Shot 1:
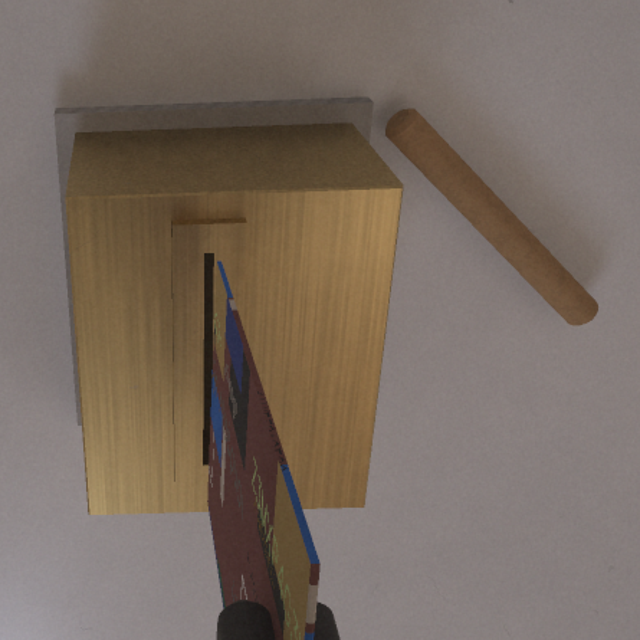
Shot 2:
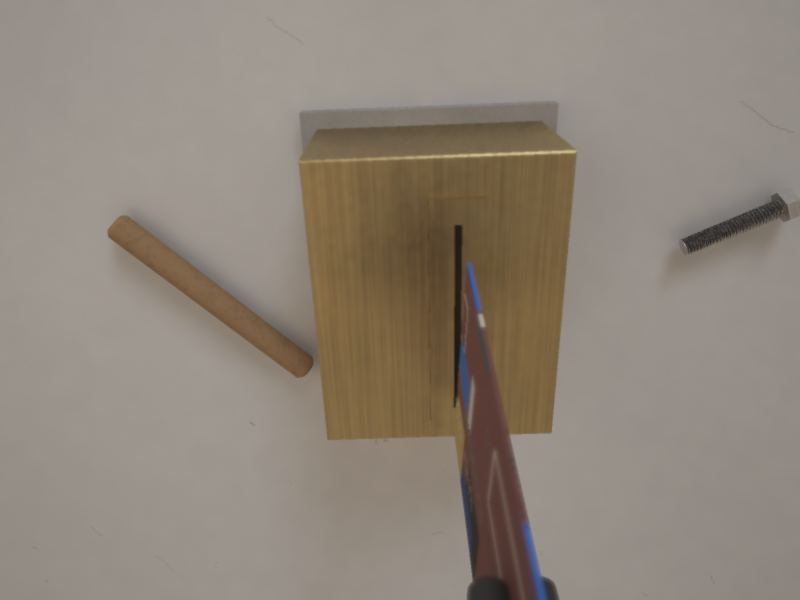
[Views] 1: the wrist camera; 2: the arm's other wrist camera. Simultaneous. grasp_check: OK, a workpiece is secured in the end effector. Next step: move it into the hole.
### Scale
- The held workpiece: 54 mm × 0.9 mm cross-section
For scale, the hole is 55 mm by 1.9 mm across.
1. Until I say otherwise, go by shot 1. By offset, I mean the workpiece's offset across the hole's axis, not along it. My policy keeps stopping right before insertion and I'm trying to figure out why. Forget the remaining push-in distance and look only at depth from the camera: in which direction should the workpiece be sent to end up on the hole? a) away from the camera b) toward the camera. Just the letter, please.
a

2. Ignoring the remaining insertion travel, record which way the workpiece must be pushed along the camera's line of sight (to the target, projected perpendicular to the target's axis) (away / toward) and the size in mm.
Away, 3.0 mm

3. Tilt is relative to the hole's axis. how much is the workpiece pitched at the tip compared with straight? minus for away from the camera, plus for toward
-8.2°

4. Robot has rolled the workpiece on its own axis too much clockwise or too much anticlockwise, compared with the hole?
clockwise
